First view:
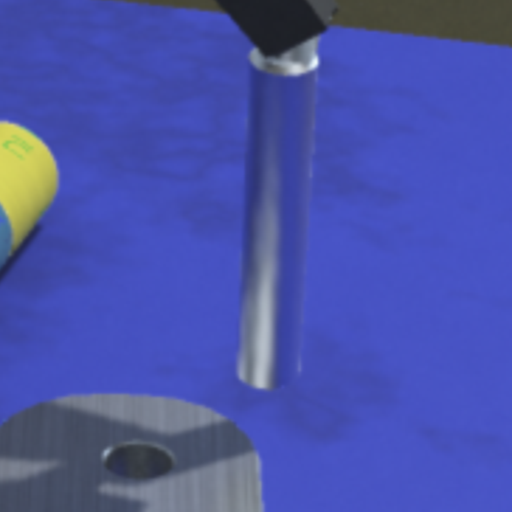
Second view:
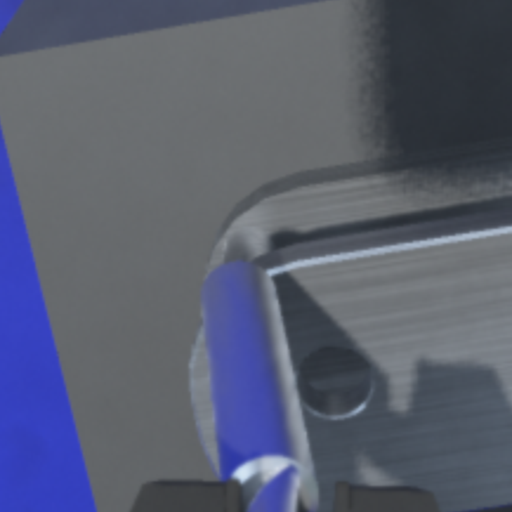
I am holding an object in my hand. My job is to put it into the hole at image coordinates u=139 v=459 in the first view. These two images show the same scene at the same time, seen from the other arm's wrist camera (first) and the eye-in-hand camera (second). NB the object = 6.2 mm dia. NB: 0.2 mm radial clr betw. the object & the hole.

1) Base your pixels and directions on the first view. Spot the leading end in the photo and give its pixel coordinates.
(268, 375)
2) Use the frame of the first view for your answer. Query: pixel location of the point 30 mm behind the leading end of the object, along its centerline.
(281, 108)
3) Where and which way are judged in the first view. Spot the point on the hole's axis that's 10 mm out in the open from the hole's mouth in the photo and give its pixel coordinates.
(143, 369)
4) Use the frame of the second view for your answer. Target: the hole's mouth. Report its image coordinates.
(334, 383)
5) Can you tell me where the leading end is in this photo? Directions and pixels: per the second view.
(237, 293)
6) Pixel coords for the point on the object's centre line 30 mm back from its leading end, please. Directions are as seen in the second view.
(265, 461)
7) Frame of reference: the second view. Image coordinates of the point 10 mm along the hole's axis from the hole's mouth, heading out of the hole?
(334, 434)
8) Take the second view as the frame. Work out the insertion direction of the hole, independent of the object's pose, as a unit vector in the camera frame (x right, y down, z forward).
[0.00, -0.36, 0.93]
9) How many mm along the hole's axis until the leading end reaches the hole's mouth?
6.4 mm
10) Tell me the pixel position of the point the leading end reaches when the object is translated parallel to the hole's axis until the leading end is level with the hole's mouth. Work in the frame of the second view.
(241, 265)
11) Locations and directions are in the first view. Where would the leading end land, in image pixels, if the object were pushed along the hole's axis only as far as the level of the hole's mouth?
(264, 431)
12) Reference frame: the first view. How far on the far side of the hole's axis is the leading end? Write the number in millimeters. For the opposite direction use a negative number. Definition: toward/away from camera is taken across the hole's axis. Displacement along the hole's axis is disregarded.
+6.4
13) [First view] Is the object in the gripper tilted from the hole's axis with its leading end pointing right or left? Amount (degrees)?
right, 1°
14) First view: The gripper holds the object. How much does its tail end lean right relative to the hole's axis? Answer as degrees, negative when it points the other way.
-1
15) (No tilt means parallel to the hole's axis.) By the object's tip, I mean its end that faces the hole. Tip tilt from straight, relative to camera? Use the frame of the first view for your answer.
6° away from the camera.
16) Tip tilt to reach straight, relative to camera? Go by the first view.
6° toward the camera.
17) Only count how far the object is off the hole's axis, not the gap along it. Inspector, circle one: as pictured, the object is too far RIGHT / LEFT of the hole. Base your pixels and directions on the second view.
Left
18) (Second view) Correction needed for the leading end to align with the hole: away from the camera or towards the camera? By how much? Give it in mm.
away, 10.5 mm
